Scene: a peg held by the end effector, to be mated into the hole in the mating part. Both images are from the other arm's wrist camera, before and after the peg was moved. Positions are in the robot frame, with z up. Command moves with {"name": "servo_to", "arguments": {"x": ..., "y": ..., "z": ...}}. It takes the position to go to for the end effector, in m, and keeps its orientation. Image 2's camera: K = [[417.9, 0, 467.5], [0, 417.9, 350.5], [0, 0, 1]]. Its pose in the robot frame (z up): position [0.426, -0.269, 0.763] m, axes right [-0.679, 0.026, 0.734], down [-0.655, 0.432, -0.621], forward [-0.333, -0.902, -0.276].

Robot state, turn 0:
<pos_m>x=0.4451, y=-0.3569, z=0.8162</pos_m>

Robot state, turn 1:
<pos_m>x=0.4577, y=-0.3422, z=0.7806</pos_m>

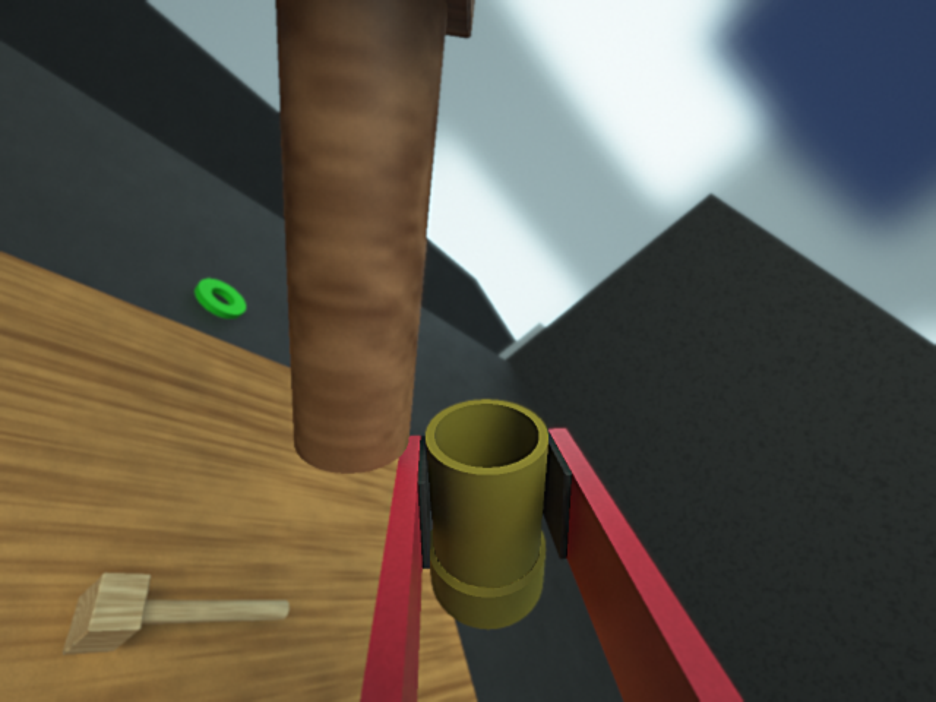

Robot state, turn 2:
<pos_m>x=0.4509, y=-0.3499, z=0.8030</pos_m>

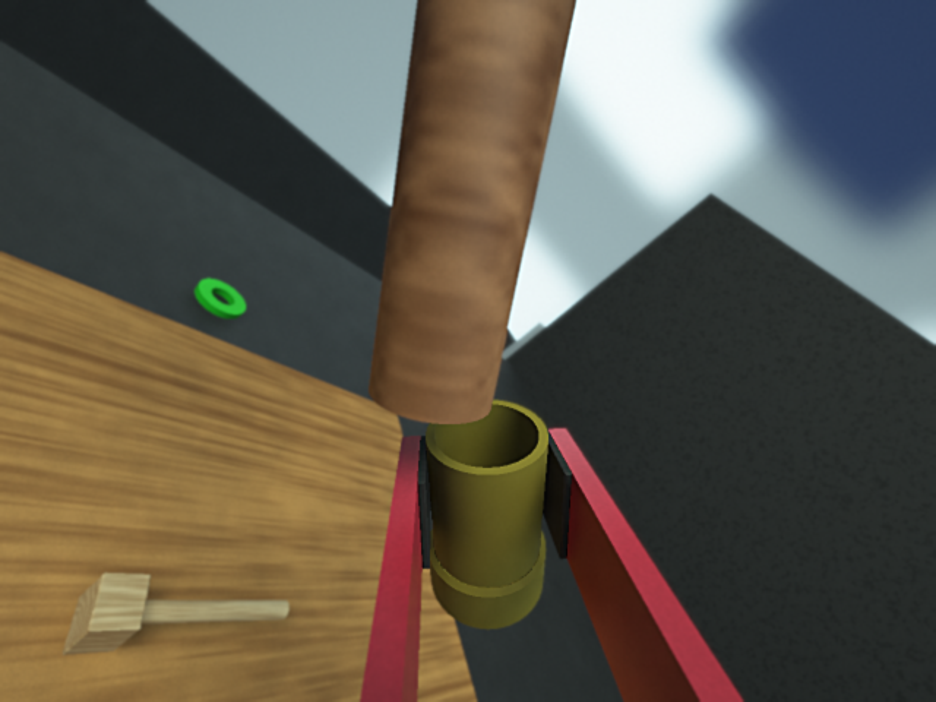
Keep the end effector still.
{"name": "servo_to", "arguments": {"x": 0.4509, "y": -0.3499, "z": 0.8030}}

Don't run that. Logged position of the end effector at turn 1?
x=0.4577, y=-0.3422, z=0.7806
